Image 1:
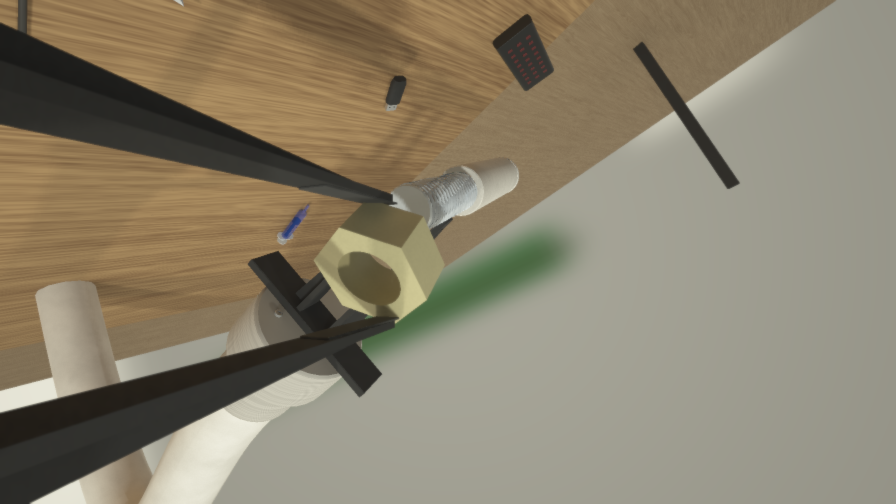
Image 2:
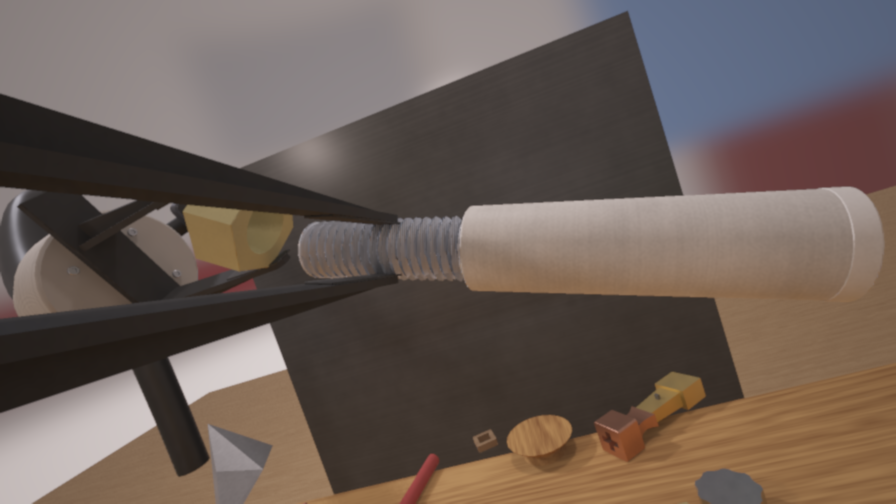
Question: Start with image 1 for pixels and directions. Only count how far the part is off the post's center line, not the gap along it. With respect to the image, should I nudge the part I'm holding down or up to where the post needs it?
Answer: up

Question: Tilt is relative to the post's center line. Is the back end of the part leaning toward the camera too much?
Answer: No

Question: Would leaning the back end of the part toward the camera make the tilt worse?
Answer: No

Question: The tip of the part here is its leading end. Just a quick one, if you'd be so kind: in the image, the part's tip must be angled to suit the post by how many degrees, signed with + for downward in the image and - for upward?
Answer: +19°

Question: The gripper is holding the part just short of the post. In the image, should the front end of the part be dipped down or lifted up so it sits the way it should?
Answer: down

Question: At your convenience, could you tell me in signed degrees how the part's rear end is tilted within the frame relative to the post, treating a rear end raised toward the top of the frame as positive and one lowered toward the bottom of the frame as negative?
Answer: -19°
